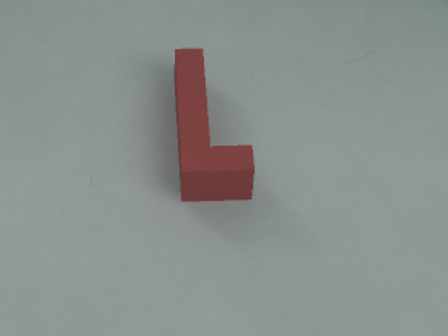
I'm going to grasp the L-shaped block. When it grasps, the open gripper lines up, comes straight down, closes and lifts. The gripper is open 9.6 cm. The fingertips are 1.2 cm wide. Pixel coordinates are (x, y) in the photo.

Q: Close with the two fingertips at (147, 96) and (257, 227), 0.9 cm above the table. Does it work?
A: No.
